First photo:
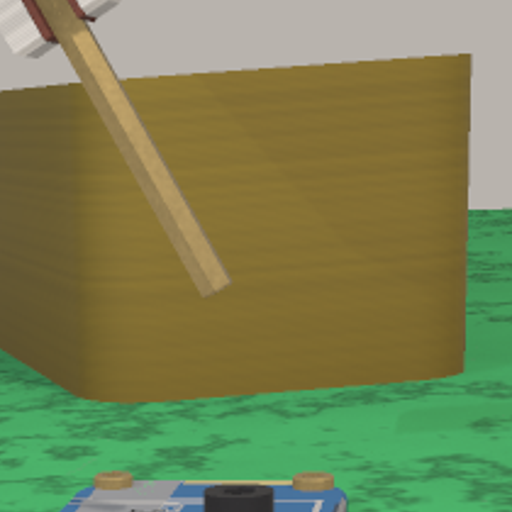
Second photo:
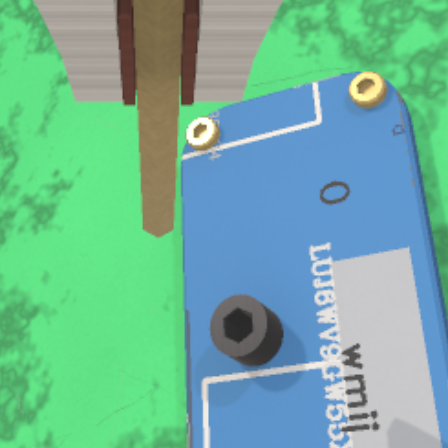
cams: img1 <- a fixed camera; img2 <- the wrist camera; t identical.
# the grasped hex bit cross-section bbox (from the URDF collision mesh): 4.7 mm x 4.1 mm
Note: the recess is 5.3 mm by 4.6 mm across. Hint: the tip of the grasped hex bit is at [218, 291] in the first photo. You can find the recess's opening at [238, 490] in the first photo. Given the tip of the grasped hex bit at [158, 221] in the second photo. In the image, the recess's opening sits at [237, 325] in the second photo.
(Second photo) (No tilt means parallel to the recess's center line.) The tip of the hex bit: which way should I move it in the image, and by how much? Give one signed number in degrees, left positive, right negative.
-28.5°
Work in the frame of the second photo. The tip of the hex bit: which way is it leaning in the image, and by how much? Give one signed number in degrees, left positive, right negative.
28.5°
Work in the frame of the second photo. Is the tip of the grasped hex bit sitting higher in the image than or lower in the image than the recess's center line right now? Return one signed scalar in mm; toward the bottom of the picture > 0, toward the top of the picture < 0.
-6.0
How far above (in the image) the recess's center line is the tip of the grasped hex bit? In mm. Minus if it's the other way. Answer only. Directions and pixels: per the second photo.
6.0
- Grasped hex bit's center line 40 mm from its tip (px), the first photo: [74, 34]
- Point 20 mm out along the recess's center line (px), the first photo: [237, 350]
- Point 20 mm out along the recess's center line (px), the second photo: [178, 287]
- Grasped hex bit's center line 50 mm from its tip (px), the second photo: [158, 8]
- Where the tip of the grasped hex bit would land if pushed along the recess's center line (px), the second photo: [245, 286]
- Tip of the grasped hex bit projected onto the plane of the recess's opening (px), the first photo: [220, 499]
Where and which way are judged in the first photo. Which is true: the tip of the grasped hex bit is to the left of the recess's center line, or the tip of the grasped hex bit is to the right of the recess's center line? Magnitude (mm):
Left, 2.4 mm
